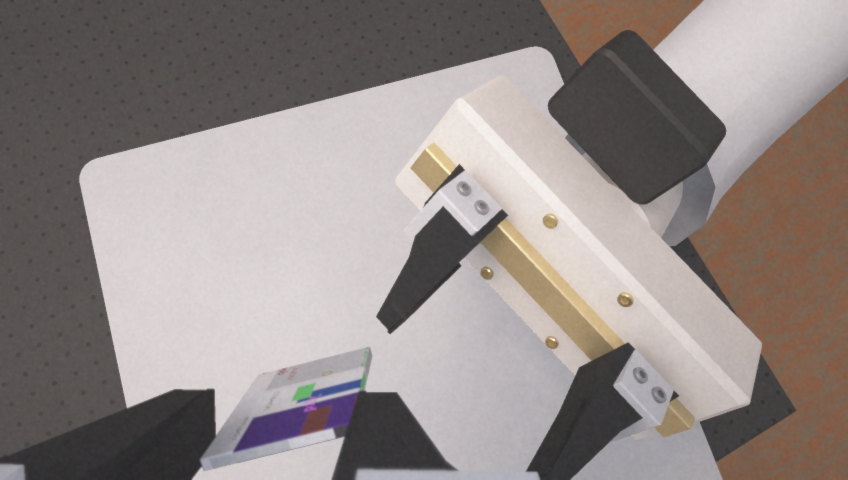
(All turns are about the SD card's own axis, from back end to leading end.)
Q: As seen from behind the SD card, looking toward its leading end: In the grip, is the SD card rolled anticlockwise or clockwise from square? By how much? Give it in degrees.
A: 15 deg anticlockwise
